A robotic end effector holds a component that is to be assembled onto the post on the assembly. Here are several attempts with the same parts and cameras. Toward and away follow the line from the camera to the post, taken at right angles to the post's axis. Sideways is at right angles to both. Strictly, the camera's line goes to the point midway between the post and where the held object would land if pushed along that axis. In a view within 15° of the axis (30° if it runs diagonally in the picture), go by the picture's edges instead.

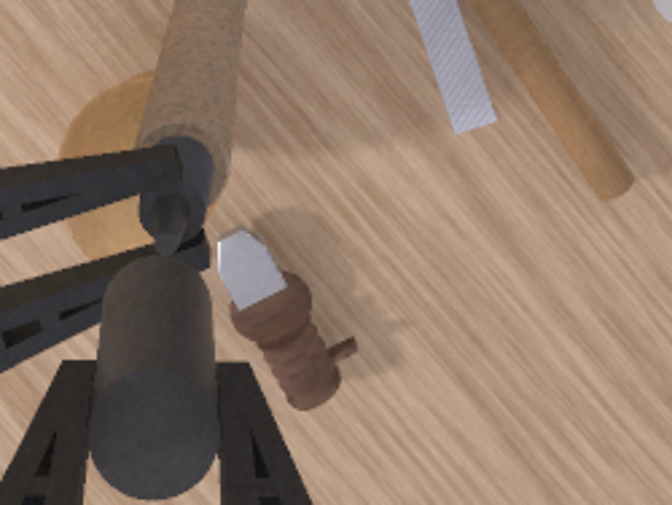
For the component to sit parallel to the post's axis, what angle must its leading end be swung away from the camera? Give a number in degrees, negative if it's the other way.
-5.7

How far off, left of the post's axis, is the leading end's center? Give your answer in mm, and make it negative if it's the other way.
0

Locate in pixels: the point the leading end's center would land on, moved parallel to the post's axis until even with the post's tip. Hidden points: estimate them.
[170, 233]

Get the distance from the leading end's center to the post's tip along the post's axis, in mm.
22

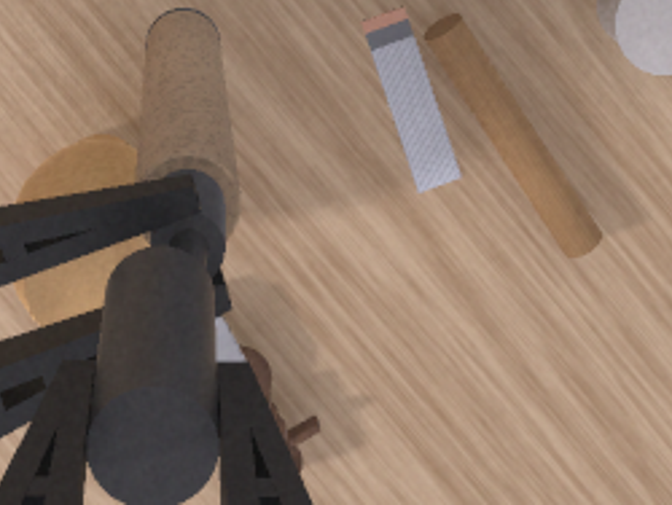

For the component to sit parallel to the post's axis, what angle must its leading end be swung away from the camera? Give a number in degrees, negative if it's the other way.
+5.7

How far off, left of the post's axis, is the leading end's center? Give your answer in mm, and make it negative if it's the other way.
+4

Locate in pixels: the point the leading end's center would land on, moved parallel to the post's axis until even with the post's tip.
[160, 283]

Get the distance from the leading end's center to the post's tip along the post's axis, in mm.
4

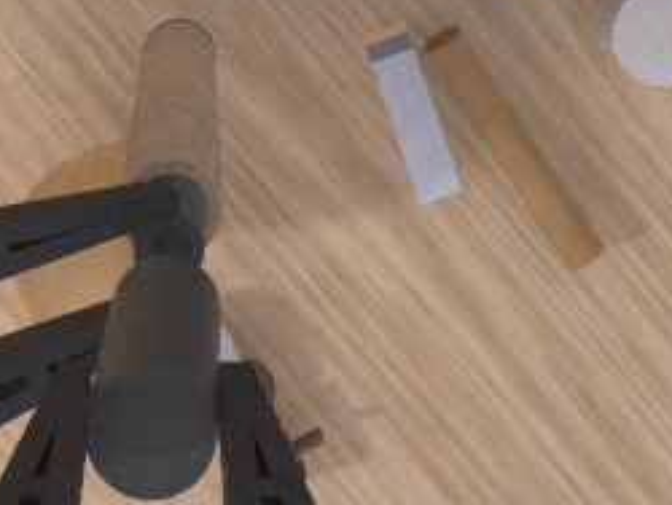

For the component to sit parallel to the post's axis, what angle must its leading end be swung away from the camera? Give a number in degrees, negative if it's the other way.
+0.1

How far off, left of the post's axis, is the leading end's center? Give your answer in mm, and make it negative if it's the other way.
0

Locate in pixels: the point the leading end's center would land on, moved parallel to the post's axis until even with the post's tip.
[167, 280]

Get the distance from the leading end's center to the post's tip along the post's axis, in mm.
9

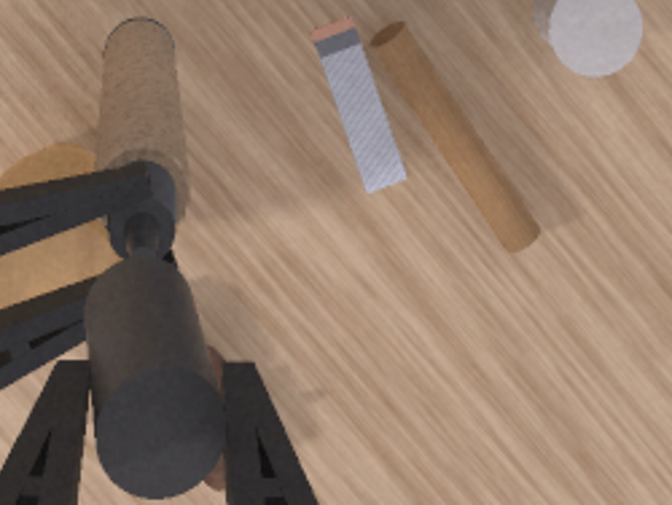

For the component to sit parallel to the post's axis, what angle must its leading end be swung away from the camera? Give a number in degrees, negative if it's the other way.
-0.3

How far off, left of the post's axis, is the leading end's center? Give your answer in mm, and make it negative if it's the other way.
+1

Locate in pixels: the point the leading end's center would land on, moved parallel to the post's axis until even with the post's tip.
[138, 242]

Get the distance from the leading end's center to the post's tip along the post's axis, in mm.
24

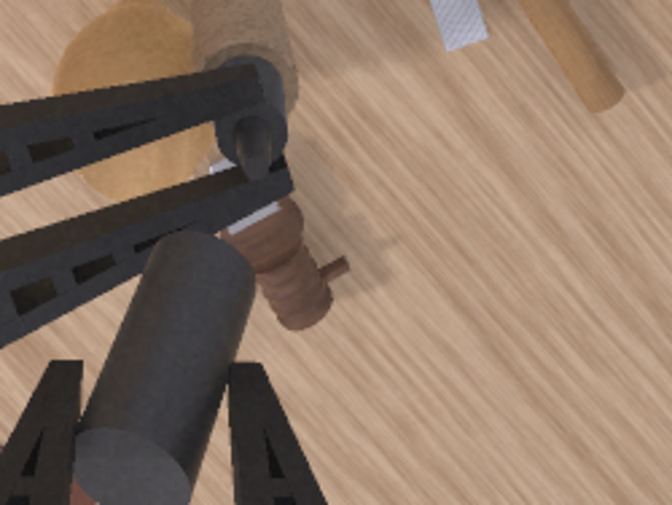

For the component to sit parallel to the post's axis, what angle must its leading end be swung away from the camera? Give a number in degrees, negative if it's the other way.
+14.6

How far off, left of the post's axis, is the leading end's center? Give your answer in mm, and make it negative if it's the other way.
+9

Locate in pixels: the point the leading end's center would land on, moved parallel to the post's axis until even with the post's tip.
[202, 227]

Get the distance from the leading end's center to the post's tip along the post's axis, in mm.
12

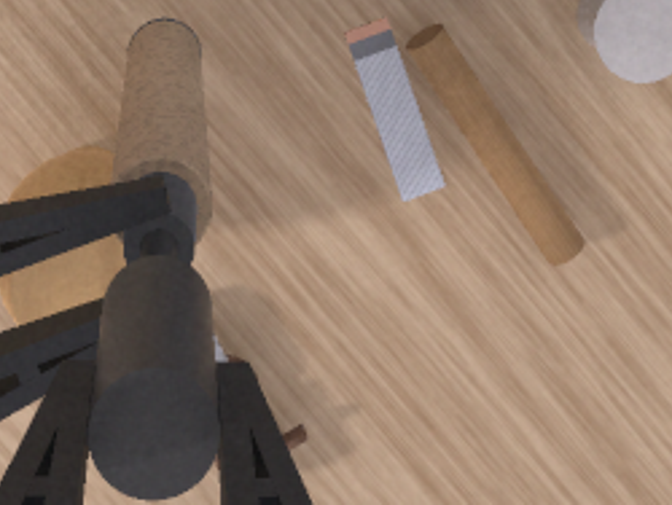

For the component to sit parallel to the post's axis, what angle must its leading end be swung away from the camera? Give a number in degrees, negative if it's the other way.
0.0

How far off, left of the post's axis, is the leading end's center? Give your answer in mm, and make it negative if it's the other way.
0

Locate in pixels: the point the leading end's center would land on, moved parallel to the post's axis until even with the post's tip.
[158, 279]

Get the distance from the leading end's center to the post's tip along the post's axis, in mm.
10

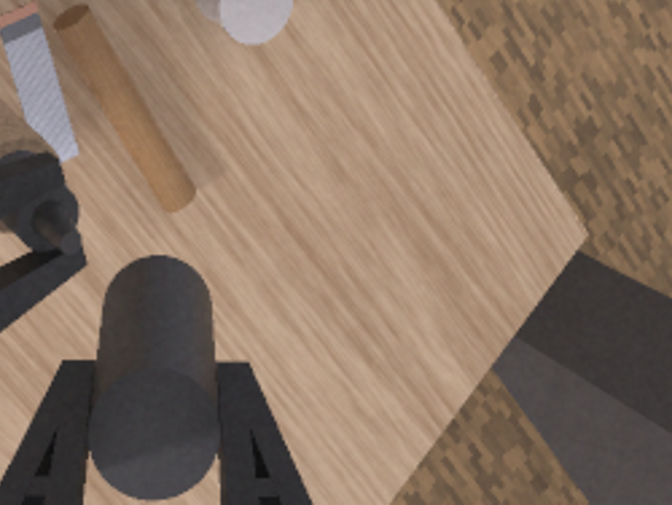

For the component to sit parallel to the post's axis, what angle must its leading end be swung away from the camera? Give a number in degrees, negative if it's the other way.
-18.7

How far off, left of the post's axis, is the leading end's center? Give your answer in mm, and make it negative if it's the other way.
-2

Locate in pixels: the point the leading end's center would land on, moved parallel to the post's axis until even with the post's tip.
[74, 224]

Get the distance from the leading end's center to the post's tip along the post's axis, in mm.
33

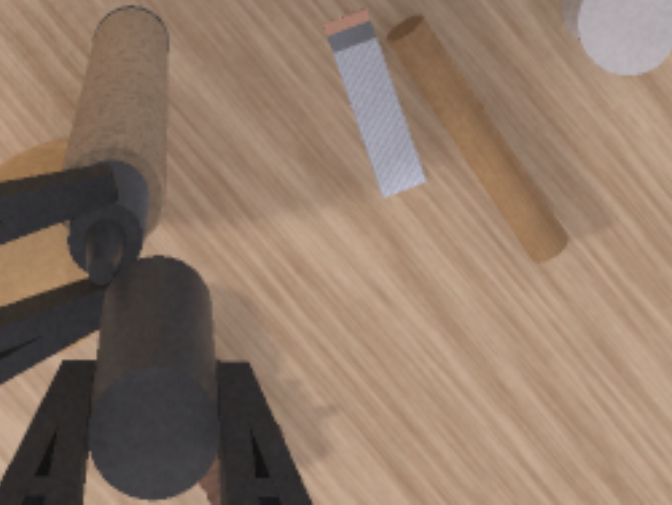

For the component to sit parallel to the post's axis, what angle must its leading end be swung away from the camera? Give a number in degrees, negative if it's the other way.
-0.1

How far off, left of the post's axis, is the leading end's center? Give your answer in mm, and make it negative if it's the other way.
-9

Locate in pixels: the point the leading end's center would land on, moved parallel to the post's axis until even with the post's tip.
[157, 308]

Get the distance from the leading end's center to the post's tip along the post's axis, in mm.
0
